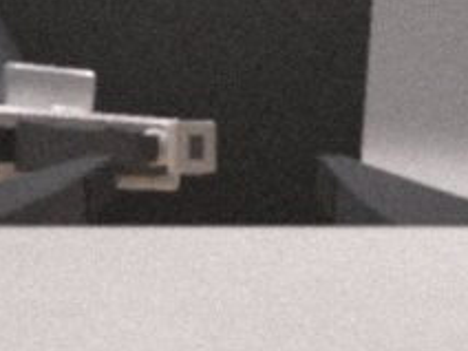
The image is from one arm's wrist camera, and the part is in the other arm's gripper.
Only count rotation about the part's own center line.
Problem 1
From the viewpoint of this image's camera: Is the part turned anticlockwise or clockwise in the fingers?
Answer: Anticlockwise

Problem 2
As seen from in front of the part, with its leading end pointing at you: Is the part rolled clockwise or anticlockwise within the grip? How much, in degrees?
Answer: Anticlockwise, 4 degrees

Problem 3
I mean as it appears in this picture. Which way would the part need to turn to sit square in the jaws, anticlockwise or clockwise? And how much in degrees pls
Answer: Clockwise, 4 degrees
